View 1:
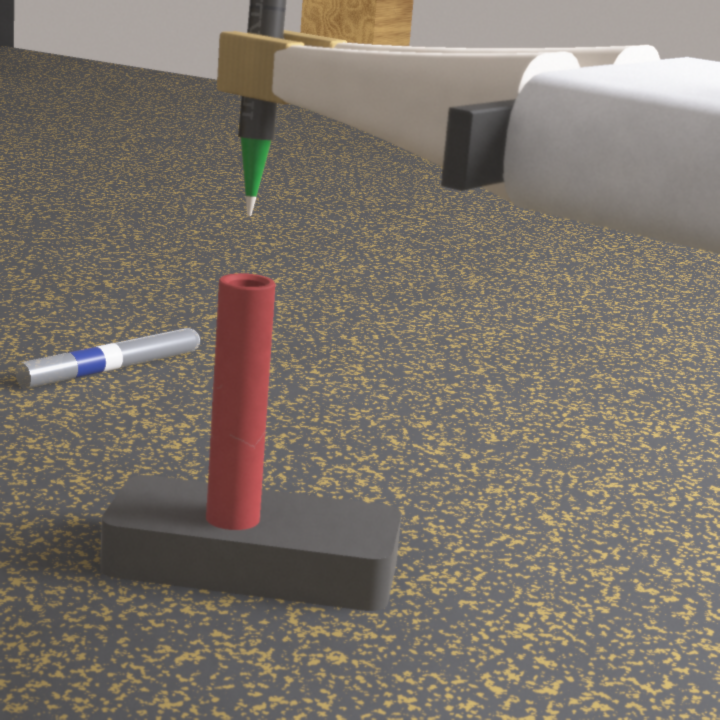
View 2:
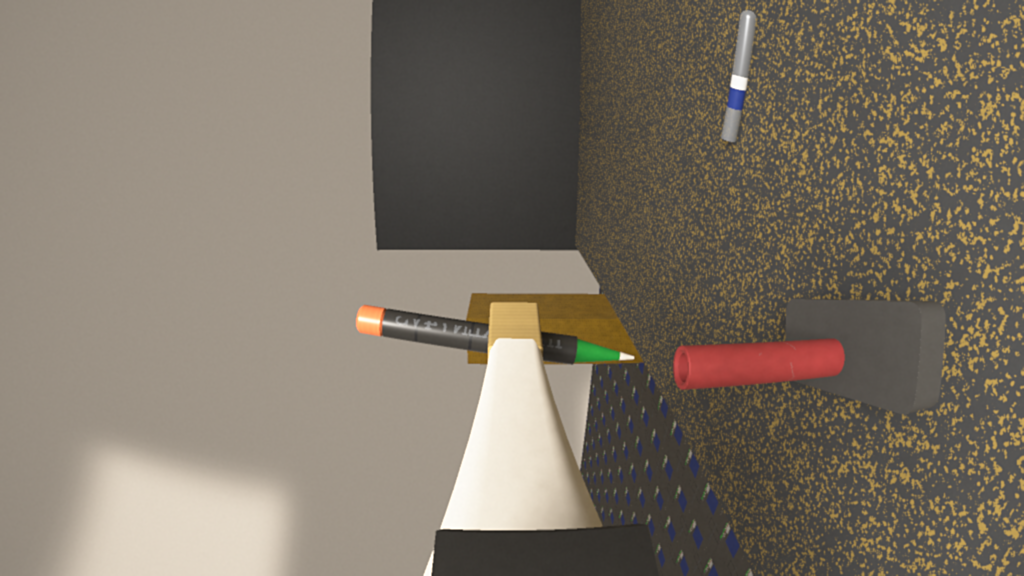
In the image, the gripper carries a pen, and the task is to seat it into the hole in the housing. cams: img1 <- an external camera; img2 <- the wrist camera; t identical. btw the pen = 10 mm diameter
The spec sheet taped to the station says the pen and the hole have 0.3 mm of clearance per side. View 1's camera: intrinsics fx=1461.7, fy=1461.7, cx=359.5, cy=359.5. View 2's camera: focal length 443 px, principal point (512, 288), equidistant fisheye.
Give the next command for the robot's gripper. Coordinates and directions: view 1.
Swing the pen's tail end 8° toward the viewer, pivoting on its leading end. Move the pen 0.6 mm to the right and 4.1 mm toward the viewer. Then slide it straight in.
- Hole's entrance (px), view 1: (247, 280)
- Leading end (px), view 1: (249, 215)
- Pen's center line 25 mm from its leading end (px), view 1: (257, 125)
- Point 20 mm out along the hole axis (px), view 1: (251, 211)
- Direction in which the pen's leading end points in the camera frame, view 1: [-0.10, 0.98, 0.18]
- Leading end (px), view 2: (633, 357)
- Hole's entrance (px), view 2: (680, 367)
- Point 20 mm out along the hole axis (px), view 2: (628, 369)
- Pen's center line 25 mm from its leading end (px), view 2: (564, 349)
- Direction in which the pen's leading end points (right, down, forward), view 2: [0.99, 0.14, 0.02]
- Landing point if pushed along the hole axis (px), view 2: (680, 356)
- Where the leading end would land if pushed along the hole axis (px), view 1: (245, 276)
